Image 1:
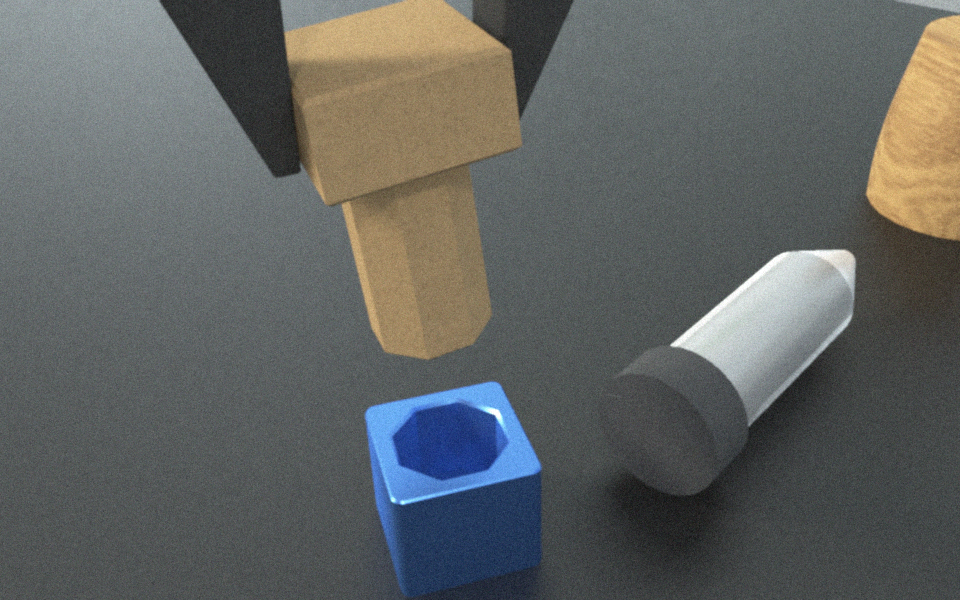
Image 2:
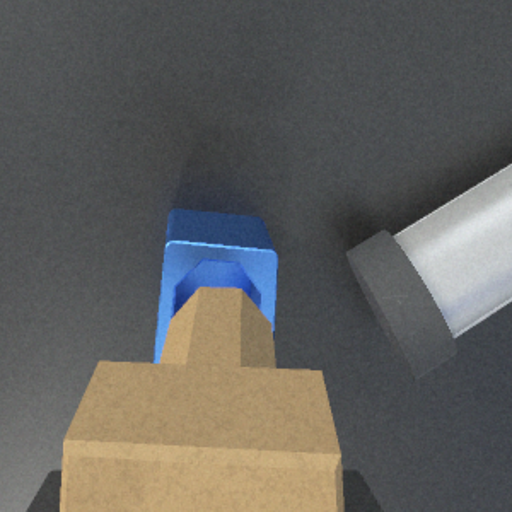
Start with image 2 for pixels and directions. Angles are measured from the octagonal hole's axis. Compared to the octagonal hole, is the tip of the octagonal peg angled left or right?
Right.

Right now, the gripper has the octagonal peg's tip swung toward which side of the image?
Right

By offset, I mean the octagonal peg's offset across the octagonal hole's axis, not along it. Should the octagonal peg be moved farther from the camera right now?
Yes
